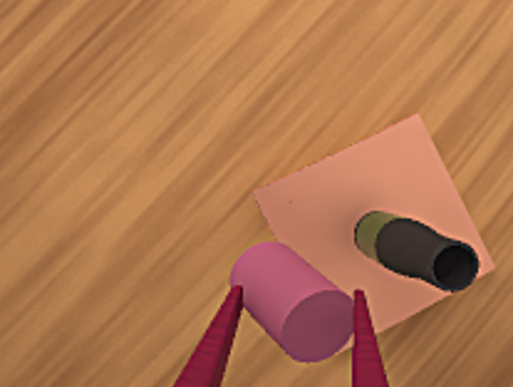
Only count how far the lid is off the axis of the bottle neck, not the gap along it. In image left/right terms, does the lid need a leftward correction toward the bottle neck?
No
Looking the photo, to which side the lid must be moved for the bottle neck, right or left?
Right
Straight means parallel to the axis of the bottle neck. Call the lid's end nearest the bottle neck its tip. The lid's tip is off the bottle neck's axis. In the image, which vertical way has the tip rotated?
Up
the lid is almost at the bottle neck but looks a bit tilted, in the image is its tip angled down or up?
its tip is angled up.
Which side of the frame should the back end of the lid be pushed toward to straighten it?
Left
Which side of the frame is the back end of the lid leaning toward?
Right
